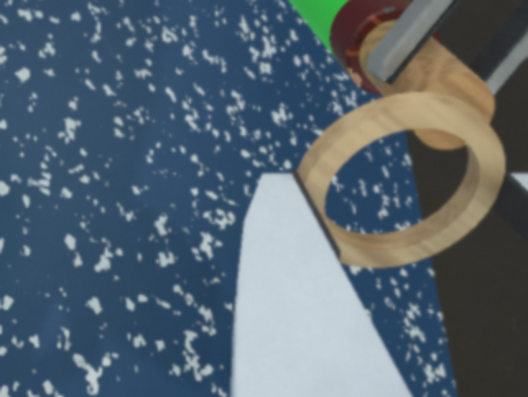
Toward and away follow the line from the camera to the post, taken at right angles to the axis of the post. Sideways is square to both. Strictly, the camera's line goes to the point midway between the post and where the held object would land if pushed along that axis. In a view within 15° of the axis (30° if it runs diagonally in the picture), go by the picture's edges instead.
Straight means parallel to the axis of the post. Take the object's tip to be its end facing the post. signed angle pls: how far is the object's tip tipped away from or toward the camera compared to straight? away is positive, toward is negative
-9.1°
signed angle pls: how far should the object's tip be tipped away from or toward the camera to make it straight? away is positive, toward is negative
+9.1°
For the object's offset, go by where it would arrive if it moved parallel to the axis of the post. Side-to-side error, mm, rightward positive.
-14 mm
